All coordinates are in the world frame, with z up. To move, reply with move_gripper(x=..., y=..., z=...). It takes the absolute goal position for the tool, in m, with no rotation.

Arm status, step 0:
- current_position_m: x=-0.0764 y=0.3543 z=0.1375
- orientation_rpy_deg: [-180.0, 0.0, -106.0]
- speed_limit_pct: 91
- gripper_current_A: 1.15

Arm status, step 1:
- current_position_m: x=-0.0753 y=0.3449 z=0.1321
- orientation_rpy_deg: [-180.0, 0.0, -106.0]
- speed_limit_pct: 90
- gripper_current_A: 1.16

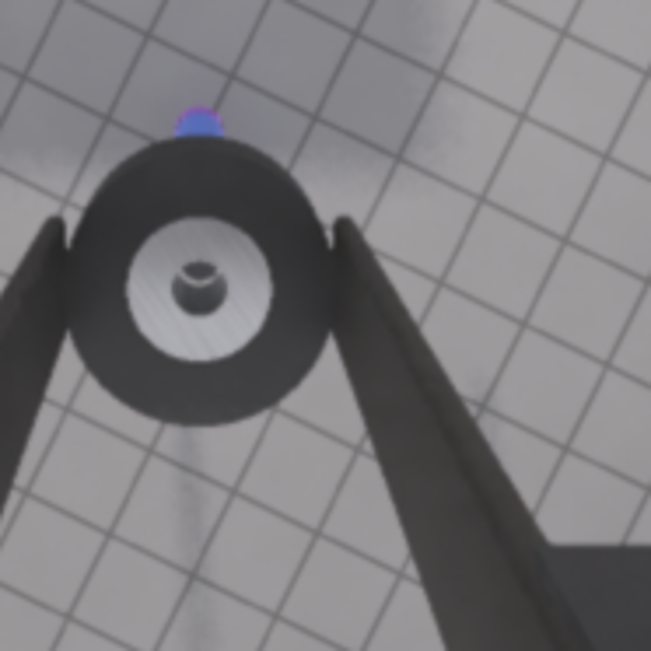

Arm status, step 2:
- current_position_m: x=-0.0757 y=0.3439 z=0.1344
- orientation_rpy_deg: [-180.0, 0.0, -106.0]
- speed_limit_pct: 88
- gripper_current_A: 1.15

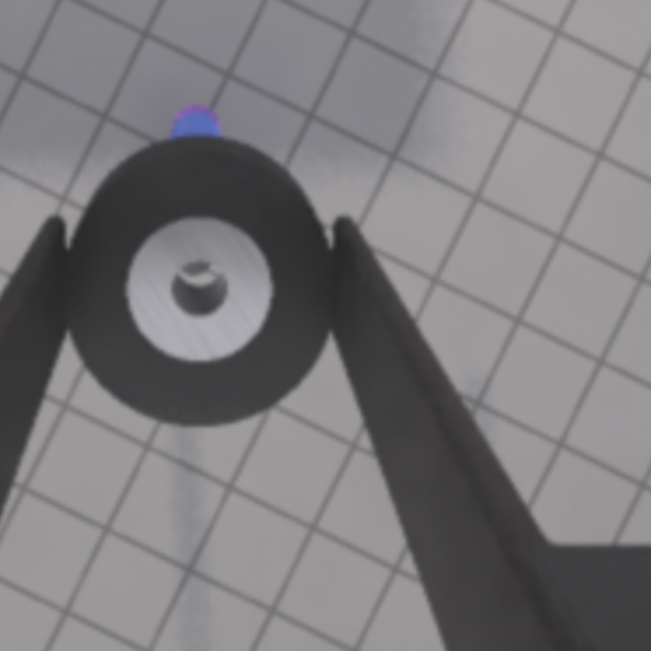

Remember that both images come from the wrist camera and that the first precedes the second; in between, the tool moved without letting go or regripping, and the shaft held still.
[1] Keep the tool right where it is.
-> move_gripper(x=-0.0757, y=0.3439, z=0.1344)
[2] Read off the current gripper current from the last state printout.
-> 1.15 A
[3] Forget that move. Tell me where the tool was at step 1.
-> x=-0.0753 y=0.3449 z=0.1321
